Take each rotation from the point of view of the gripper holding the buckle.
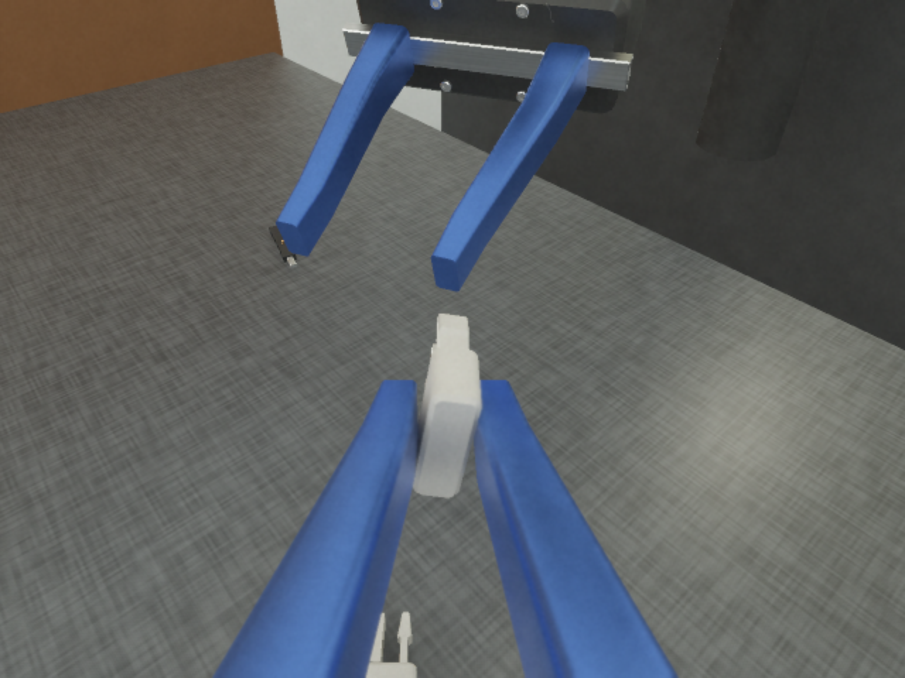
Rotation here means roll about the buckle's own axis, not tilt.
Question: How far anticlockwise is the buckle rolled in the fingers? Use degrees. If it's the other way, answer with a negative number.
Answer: -9.6
